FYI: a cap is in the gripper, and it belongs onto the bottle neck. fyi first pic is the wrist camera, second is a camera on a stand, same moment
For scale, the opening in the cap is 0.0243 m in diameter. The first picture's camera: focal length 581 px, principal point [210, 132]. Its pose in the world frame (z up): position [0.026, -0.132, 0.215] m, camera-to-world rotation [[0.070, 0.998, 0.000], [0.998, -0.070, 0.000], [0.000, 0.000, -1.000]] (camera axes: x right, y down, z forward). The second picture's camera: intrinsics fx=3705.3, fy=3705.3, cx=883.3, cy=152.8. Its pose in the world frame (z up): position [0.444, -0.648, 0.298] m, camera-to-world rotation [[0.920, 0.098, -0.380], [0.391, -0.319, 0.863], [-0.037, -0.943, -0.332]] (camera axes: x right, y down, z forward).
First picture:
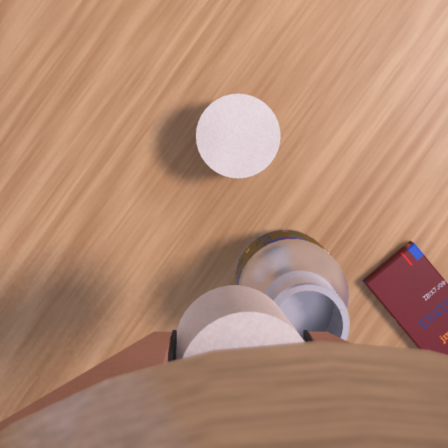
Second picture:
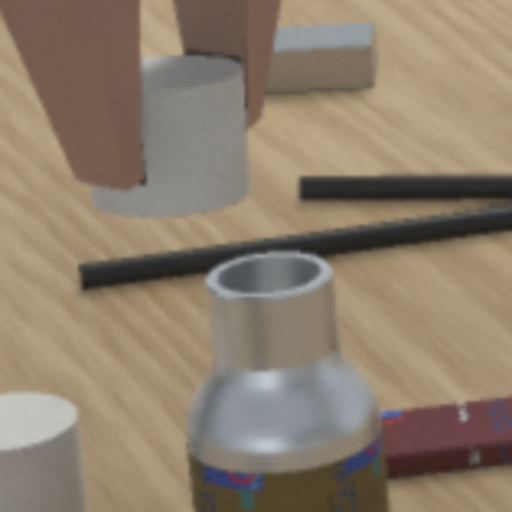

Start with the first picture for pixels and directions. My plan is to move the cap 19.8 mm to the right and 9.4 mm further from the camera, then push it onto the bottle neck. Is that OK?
Not yet. Swing the cap's rear end 5.1° to the left, pivoting on its leading end. Then make that move, and slide it straight on.
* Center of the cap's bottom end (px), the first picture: [233, 343]
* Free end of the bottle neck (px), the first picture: [308, 325]
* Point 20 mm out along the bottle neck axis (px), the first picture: [322, 352]
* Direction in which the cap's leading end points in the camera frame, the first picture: [-0.09, 0.03, 1.00]
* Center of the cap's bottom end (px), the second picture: [171, 197]
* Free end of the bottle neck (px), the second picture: [268, 274]
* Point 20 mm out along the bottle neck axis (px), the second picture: [258, 172]
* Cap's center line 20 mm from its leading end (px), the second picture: [163, 88]
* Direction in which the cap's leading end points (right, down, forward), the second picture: [0.02, 0.97, 0.25]
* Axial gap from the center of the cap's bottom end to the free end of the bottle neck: 22.2 mm
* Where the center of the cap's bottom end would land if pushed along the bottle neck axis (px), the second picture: [183, 313]
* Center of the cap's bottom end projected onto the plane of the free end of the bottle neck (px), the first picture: [229, 314]
